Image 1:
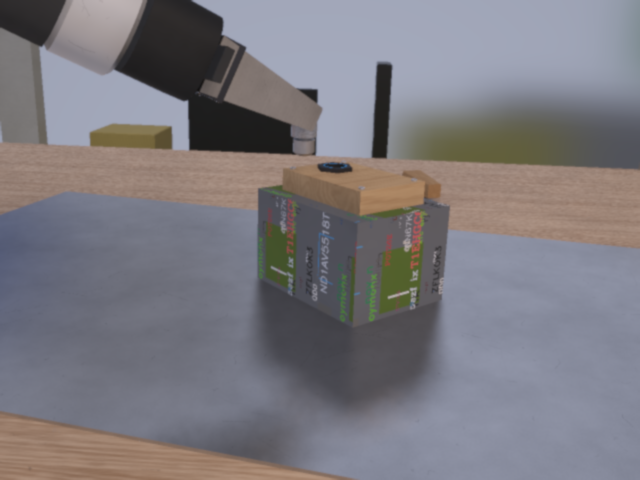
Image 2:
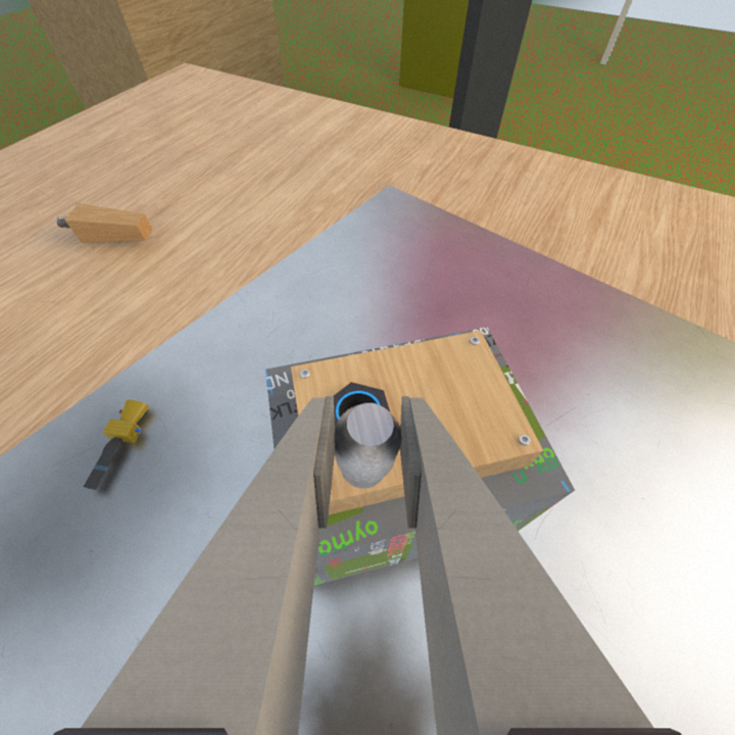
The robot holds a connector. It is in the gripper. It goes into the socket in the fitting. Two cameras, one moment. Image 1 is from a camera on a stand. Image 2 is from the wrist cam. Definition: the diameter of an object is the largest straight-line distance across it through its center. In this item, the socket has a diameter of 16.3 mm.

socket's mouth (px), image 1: (335, 165)
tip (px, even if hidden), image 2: (363, 467)
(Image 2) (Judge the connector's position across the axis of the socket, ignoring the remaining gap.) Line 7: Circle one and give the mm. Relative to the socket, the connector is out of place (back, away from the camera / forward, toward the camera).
Forward, toward the camera, 27.2 mm
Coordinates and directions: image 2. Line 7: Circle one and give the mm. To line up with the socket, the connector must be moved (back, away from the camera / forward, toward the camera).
Back, away from the camera, 27.2 mm
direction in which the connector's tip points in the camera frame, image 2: [-0.06, 0.54, 0.84]
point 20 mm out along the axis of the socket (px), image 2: (357, 383)
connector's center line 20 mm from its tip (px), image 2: (366, 444)
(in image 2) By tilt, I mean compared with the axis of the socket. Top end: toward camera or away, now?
toward
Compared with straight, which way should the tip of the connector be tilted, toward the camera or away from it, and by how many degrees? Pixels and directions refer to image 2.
Toward the camera, 2°
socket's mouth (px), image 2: (358, 410)
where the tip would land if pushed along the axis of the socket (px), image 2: (363, 477)
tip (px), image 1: (303, 154)
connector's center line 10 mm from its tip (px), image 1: (304, 141)
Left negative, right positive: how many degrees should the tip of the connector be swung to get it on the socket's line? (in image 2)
4°
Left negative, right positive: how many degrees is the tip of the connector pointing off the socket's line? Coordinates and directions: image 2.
-4°
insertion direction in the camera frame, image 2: [0.00, 0.57, 0.82]
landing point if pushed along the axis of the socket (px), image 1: (303, 167)
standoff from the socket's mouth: 10.1 mm
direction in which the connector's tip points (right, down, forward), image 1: [-0.03, 0.93, 0.36]
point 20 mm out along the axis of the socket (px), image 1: (336, 139)
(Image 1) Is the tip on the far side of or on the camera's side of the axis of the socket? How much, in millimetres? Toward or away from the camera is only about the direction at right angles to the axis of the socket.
13.4 mm to the camera's side
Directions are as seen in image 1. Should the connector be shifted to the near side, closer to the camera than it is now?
No
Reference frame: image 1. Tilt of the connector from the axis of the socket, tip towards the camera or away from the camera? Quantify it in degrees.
4° away
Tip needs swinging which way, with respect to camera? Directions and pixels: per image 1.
Toward the camera.
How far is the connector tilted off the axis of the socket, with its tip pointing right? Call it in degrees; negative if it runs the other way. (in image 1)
0
